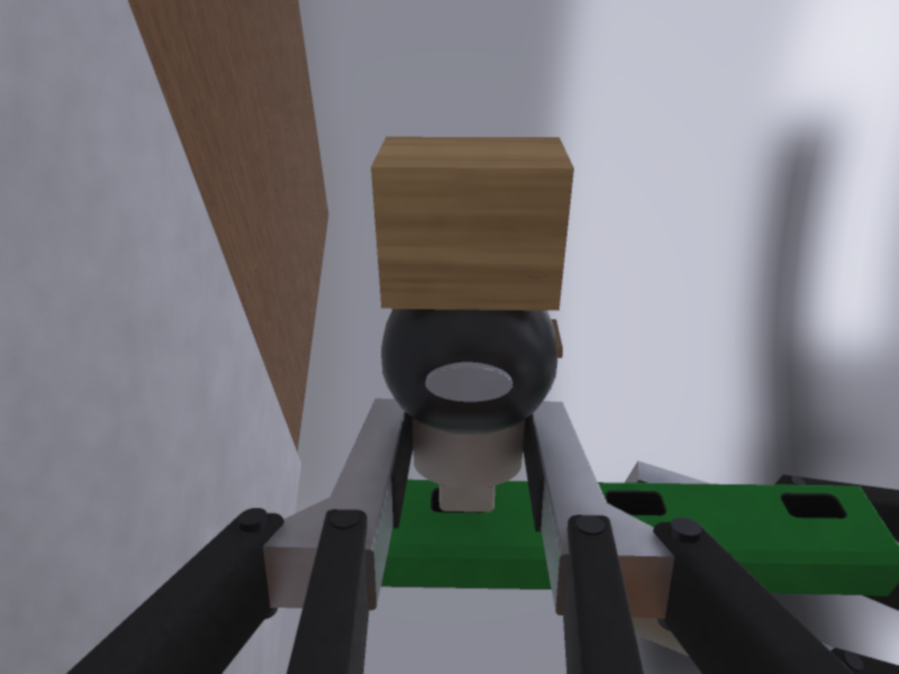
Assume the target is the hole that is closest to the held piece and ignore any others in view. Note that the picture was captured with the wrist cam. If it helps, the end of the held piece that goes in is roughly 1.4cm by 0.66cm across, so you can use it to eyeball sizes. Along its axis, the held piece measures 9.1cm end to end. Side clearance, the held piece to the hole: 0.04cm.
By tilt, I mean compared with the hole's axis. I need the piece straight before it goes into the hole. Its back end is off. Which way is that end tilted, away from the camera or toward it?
Away from the camera.
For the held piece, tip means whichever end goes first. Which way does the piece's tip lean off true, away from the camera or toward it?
Toward
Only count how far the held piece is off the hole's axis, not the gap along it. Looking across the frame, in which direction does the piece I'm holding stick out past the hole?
To the right.
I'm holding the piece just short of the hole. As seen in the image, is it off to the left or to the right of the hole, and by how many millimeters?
To the right, 2.1 mm
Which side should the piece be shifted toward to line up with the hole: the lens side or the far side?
the far side
